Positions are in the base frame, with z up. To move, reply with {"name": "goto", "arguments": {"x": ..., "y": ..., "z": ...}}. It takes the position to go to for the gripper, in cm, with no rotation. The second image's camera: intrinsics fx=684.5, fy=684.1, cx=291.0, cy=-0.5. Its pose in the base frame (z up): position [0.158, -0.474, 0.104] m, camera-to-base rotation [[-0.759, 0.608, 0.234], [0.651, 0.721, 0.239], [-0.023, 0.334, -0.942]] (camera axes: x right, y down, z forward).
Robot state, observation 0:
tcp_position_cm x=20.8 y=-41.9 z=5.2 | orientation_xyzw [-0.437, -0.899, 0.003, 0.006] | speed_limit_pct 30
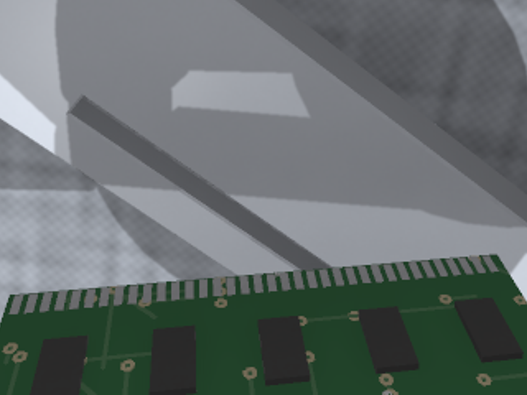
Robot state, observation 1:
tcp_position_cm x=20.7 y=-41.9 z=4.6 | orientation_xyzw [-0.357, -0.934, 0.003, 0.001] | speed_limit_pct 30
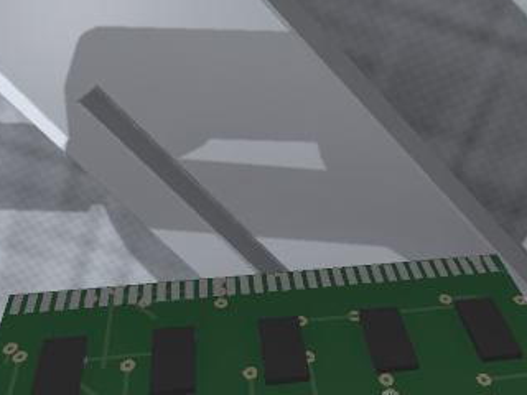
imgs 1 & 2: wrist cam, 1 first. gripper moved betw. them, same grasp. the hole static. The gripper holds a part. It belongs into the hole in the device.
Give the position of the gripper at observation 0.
x=20.8 y=-41.9 z=5.2
